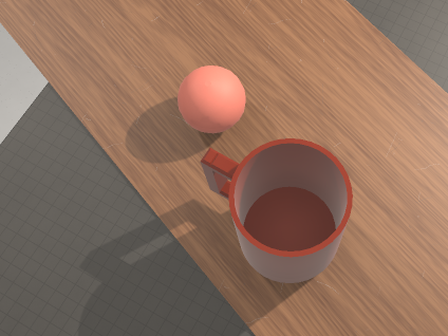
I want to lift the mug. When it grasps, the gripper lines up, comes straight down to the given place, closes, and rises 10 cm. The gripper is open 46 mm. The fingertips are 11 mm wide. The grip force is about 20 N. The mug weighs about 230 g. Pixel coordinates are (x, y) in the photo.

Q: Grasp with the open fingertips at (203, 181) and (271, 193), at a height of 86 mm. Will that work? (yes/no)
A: yes
